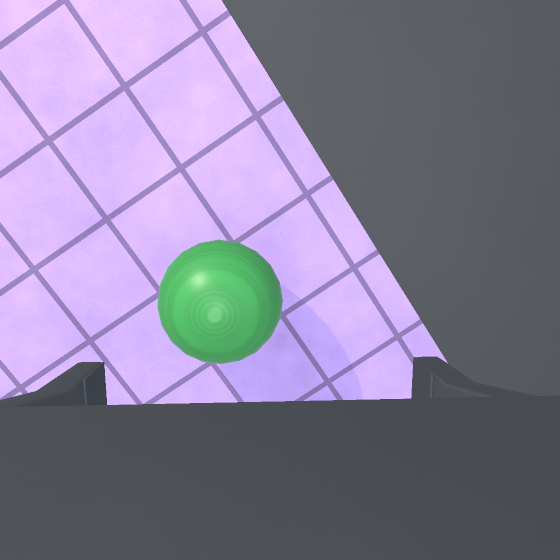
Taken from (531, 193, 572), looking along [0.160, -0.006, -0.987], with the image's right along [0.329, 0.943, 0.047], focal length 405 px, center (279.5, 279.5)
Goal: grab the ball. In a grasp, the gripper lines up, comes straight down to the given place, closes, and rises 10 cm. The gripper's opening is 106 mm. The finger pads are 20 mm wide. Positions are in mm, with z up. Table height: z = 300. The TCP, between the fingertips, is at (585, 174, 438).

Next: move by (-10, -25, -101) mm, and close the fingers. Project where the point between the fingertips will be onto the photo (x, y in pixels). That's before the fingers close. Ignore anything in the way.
(215, 315)

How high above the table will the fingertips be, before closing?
37 mm

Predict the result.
It's held firmly, and lifts cleanly.
